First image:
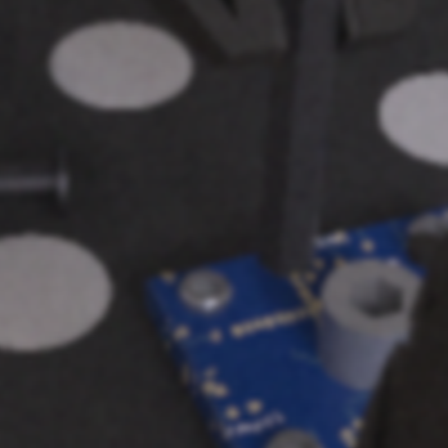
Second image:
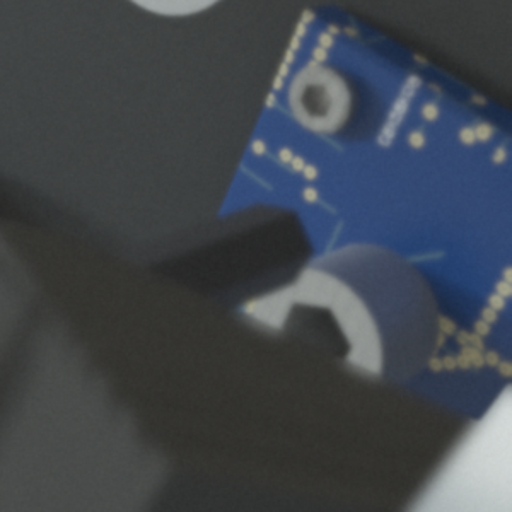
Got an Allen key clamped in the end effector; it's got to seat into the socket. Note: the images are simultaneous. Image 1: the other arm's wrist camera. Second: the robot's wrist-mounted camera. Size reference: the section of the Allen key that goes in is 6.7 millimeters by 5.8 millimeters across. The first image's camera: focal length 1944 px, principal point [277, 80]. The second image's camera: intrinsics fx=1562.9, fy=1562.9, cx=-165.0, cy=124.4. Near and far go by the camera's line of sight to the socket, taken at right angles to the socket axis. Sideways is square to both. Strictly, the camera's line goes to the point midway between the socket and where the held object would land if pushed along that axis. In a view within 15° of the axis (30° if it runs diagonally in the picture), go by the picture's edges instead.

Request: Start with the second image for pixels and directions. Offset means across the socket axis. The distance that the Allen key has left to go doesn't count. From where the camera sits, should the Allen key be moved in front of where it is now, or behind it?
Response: behind
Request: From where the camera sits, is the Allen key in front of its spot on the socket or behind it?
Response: in front
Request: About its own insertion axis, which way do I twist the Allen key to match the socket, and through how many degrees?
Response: Counterclockwise, through 5.7 degrees.
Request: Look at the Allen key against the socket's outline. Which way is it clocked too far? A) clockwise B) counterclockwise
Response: A
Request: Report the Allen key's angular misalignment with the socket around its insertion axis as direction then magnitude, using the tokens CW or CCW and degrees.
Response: CW 5.7
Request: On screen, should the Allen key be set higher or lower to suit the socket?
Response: lower
